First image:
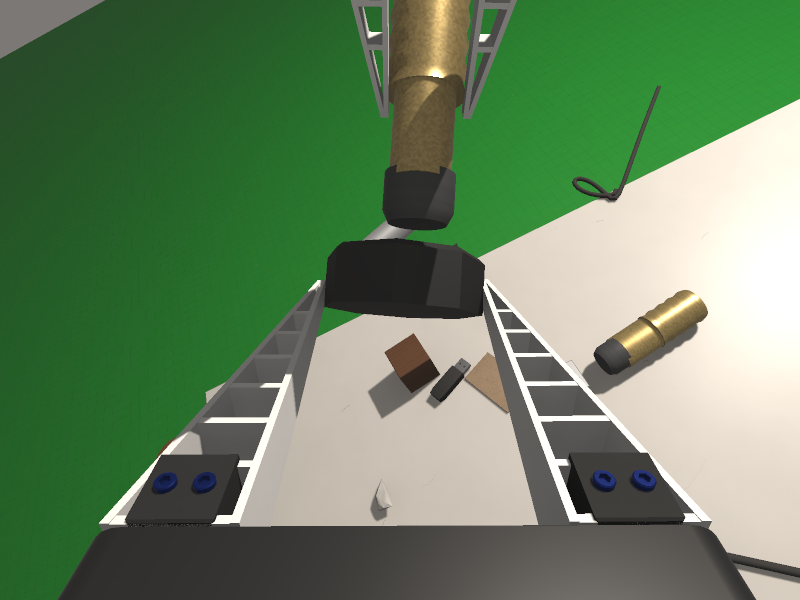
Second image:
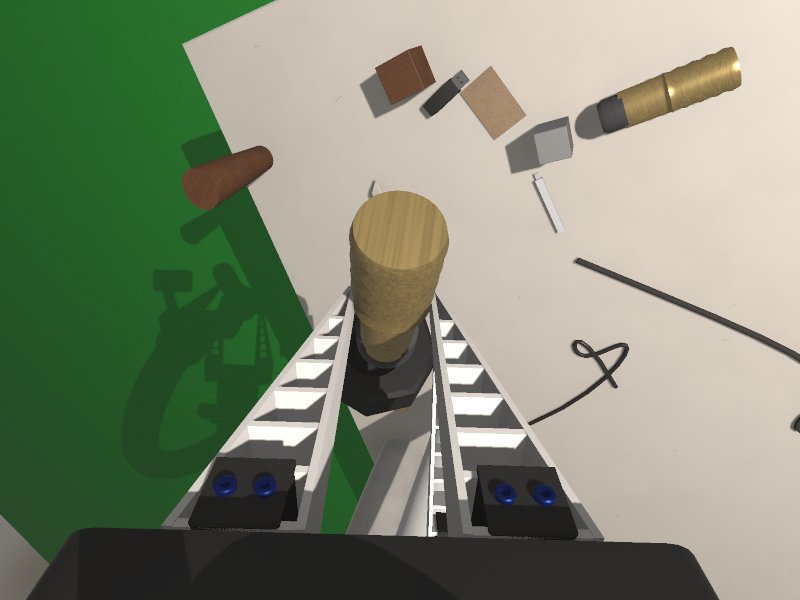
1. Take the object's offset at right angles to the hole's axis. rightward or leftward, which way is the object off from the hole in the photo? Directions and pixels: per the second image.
rightward
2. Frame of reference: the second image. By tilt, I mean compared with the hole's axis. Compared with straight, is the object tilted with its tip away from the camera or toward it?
It's tilted with its tip away from the camera.
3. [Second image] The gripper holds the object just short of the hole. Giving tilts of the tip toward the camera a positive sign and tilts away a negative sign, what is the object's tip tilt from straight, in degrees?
-4°
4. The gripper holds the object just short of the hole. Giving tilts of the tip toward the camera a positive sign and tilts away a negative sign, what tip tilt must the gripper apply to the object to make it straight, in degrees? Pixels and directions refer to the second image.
+4°
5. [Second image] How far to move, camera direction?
1.6 mm away from the camera.
